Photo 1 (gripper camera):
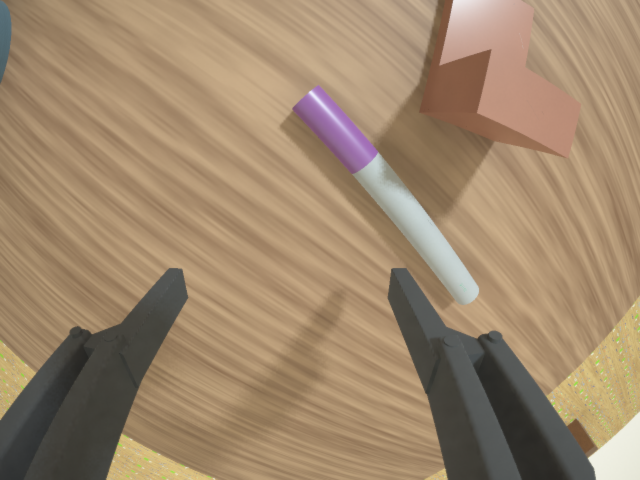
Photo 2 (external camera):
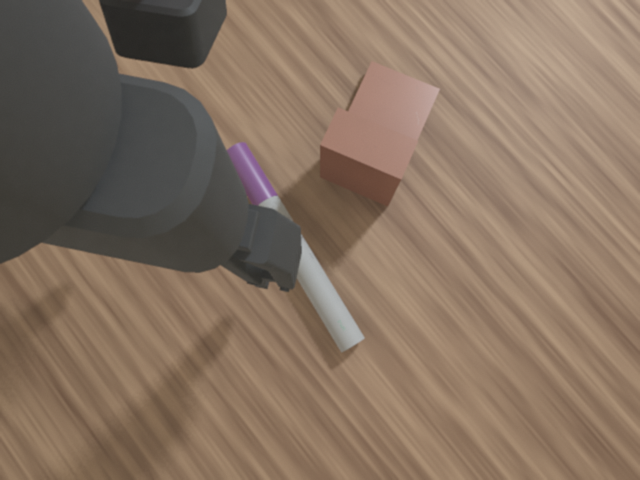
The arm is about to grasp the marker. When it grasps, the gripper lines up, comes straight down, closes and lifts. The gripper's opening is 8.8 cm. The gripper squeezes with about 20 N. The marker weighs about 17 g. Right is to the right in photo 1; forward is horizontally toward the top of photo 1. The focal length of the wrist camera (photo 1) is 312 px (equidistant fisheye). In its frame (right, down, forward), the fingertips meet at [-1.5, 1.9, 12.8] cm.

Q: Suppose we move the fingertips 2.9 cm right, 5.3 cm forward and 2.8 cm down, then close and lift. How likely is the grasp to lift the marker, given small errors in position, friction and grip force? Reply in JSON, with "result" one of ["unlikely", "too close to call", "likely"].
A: {"result": "too close to call"}
